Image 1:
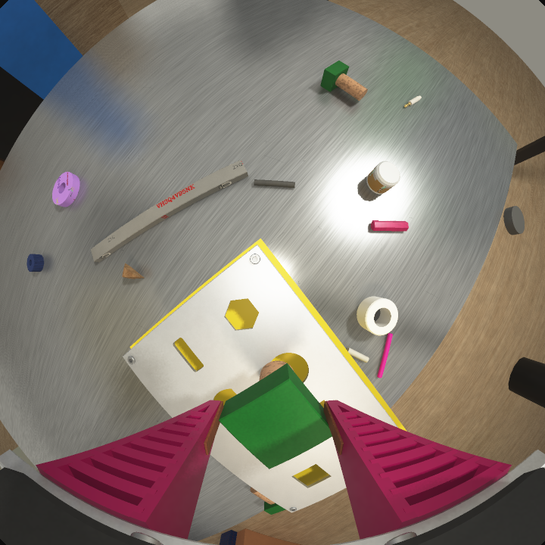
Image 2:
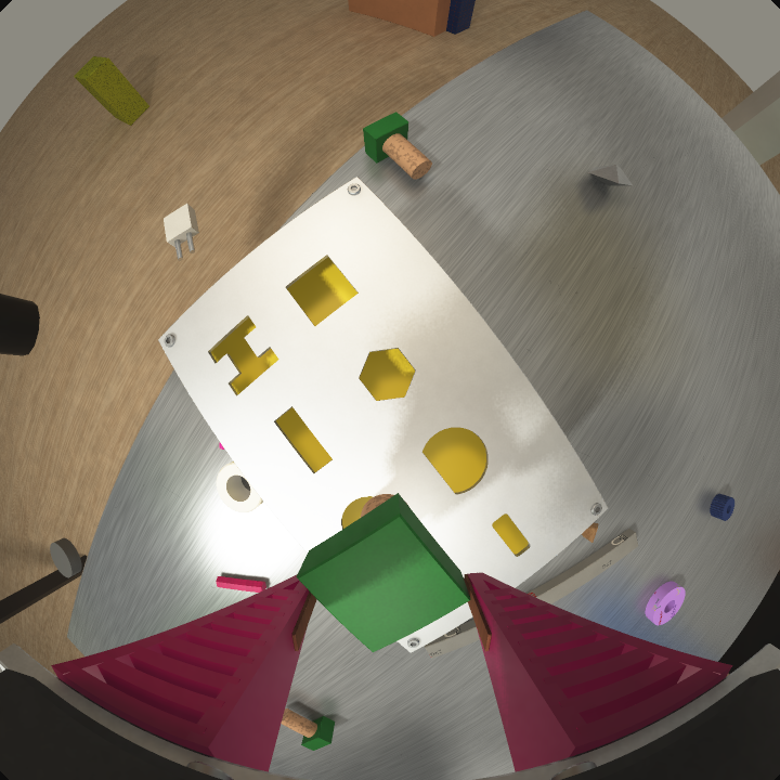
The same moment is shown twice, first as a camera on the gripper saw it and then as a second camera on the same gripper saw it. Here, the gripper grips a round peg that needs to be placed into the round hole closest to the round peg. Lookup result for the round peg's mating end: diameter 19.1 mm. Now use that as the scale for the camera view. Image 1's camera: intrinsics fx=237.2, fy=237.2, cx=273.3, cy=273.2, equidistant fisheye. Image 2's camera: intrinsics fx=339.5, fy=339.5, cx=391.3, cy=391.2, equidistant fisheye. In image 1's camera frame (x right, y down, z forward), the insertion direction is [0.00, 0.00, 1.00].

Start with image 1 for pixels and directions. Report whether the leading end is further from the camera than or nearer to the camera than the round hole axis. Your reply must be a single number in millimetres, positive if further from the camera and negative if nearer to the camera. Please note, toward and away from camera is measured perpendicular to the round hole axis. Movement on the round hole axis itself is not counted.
2
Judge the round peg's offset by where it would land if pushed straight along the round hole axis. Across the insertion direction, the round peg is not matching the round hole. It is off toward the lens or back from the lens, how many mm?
Back from the lens, 2 mm.
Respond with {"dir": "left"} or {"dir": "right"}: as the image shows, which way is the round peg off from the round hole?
{"dir": "left"}
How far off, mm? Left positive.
6 mm
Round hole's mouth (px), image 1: (288, 371)
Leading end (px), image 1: (277, 376)
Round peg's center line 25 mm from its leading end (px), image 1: (277, 398)
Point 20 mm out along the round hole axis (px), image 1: (290, 388)
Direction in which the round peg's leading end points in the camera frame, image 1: [0.01, 0.02, 1.00]
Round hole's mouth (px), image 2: (370, 523)
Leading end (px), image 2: (386, 517)
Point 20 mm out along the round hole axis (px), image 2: (367, 546)
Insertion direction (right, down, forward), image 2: [0.00, 0.00, 1.00]
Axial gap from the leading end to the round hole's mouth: 0 mm
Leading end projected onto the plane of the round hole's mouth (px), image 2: (386, 517)
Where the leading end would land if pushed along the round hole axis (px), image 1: (277, 376)
